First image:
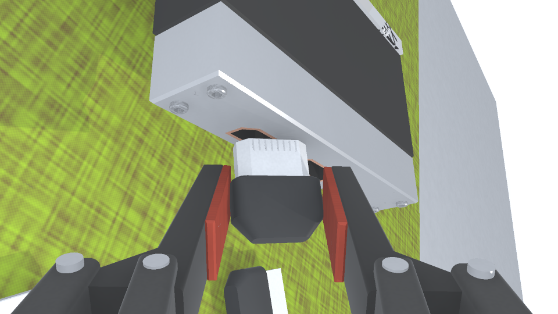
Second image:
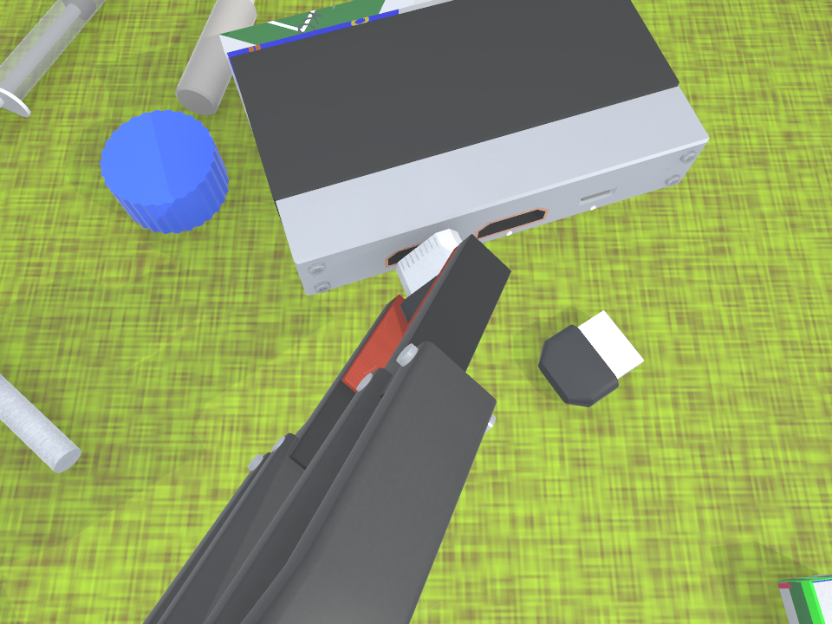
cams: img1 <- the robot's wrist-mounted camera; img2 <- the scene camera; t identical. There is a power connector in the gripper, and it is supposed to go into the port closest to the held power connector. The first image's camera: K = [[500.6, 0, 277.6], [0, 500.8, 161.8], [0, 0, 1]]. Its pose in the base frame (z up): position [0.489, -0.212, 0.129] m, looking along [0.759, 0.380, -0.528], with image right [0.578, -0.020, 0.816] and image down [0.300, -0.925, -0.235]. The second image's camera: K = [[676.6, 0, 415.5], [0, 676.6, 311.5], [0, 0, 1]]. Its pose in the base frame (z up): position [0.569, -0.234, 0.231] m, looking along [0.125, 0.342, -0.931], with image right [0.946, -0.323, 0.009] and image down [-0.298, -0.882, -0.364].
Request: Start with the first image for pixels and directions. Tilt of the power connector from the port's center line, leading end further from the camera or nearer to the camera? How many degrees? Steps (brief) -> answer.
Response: If it were straight, the power connector would be seen about 66° from end-on
It's seen about 66° from end-on
Its tail end leans 66 - 66 = 0°
Answer: 0°

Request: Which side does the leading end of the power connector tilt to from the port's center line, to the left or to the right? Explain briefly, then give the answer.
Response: Leading end at (270, 143)
30 mm back along its center line: (280, 240)
If it were straight, that would be at (272, 240)
The difference has a component of 8.0 px to the right
At about 3.54 px/mm, that's 8.0 / 3.54 = 2.3 mm
Its tail end leans asin(2.3 / 30) = 4° that way, so its leading end points to the left
Answer: left

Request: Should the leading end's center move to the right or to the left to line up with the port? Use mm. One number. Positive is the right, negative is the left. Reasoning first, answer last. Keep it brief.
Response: Leading end at (270, 143), port at (263, 142)
Gap along the axis ≈ 1.6 mm
Pushed straight in, it lands at (270, 139)
Its miss has a component of 7.6 px to the right
Scale that way ≈ 3.24 px/mm
Offset = 7.6 / 3.24 = 2.3 mm
Answer: -2.3

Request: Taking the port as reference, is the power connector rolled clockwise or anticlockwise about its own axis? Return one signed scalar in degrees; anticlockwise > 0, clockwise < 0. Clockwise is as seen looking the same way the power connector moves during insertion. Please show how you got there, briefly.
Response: Across its leading end, its midline runs from (235, 142) to (304, 144)
Matched to the port, that would run from (248, 132) to (290, 153)
So it's rolled about 38° anticlockwise
Answer: +38

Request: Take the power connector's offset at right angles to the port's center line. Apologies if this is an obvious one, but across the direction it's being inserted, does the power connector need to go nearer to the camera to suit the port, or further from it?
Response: further

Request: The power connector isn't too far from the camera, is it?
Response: No, it isn't.
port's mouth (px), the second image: (422, 249)
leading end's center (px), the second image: (423, 249)
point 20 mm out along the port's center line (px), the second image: (444, 307)
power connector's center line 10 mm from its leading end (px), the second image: (435, 277)
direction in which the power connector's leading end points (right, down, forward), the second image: [-0.37, -0.84, 0.39]
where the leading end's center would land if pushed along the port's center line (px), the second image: (421, 245)
